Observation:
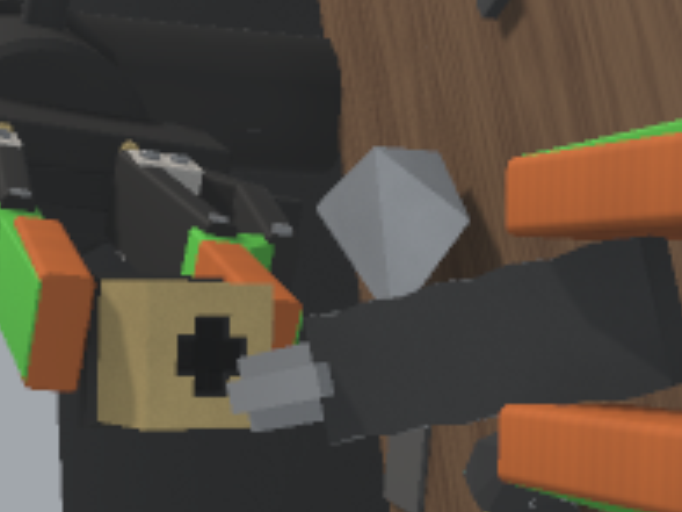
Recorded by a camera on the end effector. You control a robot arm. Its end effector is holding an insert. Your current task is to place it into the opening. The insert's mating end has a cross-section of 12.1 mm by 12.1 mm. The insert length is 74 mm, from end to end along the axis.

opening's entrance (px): (212, 355)
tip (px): (255, 393)
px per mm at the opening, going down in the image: 5.9
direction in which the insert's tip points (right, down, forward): [-0.64, 0.18, 0.75]
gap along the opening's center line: 14.0 mm
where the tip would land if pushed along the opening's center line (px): (210, 388)

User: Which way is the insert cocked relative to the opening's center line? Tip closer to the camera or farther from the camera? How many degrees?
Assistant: 8° closer

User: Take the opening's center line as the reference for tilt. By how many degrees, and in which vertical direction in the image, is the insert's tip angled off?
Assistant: 12° down

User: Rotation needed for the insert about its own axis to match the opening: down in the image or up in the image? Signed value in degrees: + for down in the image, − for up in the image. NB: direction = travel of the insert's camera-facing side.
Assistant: -8

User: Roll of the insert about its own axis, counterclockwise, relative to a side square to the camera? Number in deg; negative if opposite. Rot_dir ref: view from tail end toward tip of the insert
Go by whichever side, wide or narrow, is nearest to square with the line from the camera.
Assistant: 0

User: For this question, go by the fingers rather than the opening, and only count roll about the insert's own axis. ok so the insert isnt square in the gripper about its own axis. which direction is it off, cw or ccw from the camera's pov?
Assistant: ccw

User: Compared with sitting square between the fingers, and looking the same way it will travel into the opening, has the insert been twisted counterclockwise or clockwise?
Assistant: counterclockwise

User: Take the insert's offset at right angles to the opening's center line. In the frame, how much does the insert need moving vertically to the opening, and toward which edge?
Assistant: 5.5 mm, toward the top edge

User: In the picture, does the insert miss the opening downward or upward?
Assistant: It misses downward in the picture.
